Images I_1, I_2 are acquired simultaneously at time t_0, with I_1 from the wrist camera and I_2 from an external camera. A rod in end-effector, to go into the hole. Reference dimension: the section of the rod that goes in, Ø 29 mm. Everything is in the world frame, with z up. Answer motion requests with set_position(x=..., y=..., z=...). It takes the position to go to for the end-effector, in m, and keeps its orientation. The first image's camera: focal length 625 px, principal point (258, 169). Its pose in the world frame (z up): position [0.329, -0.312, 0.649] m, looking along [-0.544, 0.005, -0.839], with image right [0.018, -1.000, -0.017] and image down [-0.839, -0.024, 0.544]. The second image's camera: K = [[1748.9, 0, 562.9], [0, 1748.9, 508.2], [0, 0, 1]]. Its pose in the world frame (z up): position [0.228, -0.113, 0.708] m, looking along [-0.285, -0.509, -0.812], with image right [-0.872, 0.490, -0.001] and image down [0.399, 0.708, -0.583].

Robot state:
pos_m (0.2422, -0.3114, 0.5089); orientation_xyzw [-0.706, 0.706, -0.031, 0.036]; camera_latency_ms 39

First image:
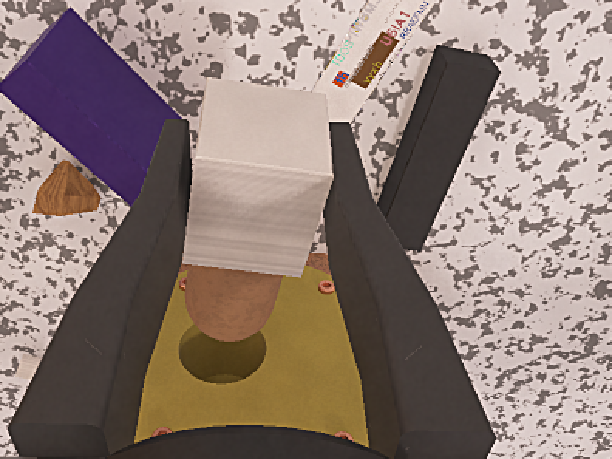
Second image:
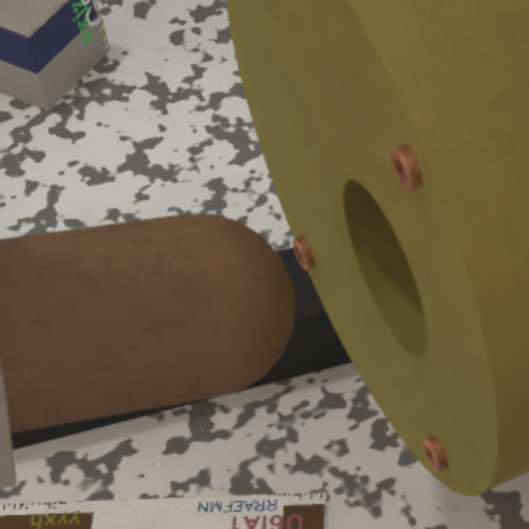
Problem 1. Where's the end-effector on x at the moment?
0.2422
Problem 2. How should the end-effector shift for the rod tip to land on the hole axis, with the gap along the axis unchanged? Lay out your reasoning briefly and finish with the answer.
Now at (0.2422, -0.3114, 0.5089)
Move by (0.0000, 0.0012, -0.0021)
x: 0.2422 + 0.0000 = 0.2422
y: -0.3114 + 0.0012 = -0.3102
z: 0.5089 - 0.0021 = 0.5068
Answer: set_position(x=0.2422, y=-0.3102, z=0.5068)
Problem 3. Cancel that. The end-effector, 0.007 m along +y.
set_position(x=0.2422, y=-0.3044, z=0.5089)
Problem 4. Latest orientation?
[-0.706, 0.706, -0.031, 0.036]
